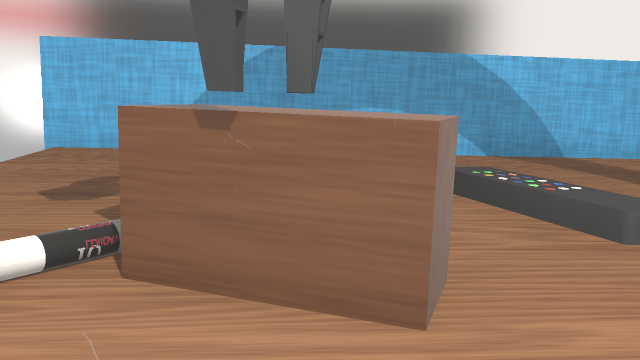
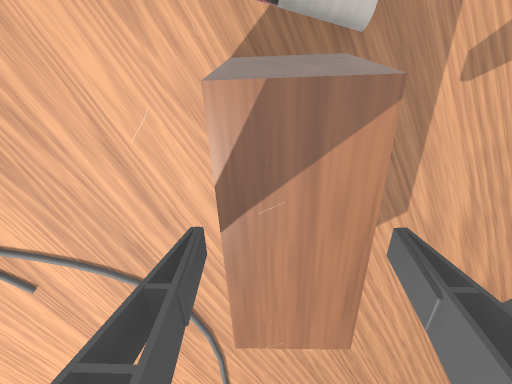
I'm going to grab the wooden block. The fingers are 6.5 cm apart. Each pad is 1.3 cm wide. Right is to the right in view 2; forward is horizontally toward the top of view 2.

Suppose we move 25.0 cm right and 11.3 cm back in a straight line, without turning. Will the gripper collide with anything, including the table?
No.
